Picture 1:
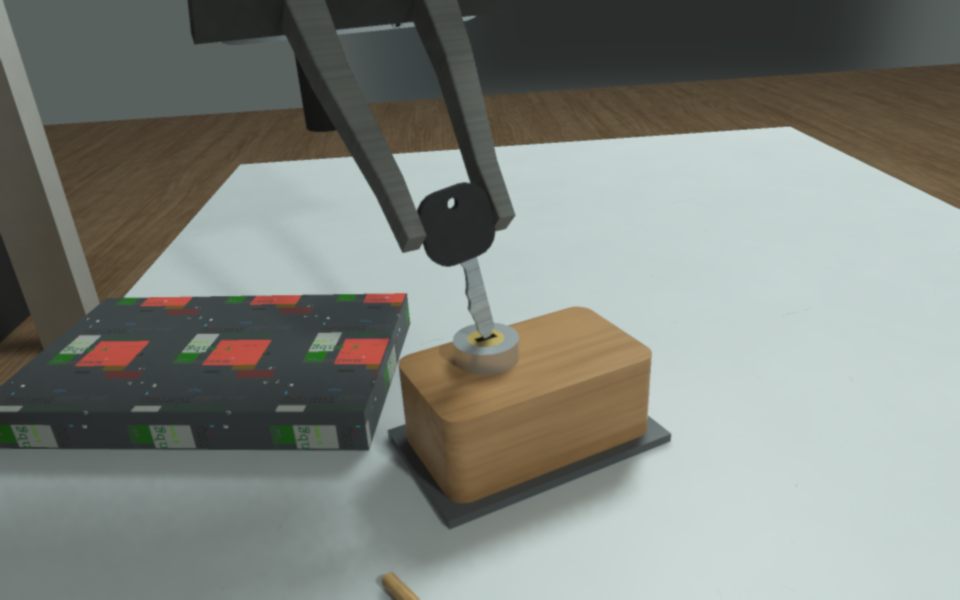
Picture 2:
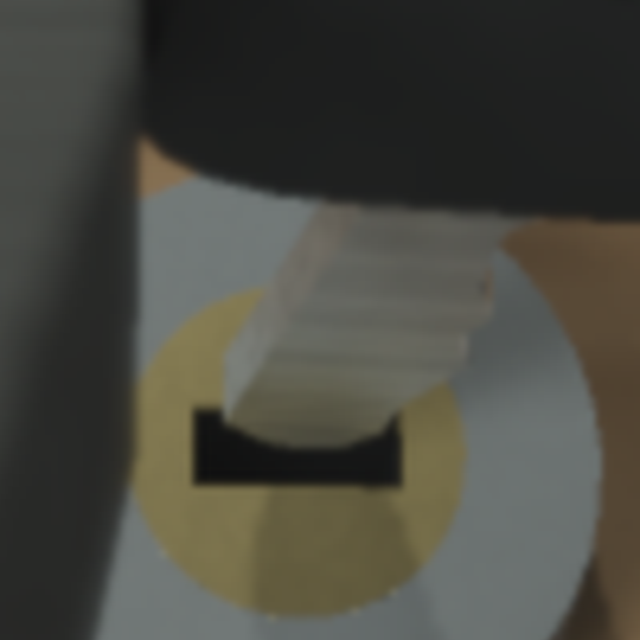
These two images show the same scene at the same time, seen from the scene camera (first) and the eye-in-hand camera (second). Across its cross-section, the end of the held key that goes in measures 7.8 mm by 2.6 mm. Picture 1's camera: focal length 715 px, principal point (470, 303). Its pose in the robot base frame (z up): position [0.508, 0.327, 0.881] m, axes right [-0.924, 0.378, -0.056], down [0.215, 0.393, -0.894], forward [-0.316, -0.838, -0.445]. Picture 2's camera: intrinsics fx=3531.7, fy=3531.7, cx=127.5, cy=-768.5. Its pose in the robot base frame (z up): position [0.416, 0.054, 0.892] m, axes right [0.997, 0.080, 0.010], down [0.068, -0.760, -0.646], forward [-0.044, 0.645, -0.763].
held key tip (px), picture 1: (485, 335)
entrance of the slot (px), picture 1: (485, 337)
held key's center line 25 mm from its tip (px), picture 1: (470, 275)
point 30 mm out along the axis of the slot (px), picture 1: (481, 264)
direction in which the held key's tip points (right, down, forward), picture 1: [0.24, 0.89, 0.40]
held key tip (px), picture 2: (305, 415)
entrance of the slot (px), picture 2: (296, 446)
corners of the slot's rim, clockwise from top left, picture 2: (190, 405), (400, 407), (403, 488), (191, 486)
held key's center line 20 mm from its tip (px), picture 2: (414, 265)
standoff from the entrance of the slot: 1.3 mm
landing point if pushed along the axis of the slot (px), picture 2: (304, 427)
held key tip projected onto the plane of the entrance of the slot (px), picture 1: (485, 339)
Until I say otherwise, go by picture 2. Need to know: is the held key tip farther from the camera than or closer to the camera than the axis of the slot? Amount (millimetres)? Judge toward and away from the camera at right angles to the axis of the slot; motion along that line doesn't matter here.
0.8 mm farther
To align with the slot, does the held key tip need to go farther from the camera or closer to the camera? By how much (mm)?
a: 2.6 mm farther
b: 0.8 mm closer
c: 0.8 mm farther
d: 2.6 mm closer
b
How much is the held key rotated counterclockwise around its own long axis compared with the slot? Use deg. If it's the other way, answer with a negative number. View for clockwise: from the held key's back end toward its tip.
0
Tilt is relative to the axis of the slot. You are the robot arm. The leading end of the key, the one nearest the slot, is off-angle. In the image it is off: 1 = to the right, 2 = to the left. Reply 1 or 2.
2
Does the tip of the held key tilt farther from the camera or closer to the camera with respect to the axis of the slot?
farther
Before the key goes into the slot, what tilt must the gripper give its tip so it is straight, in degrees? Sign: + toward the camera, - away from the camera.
+5°
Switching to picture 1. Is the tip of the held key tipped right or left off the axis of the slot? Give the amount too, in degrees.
10 degrees right
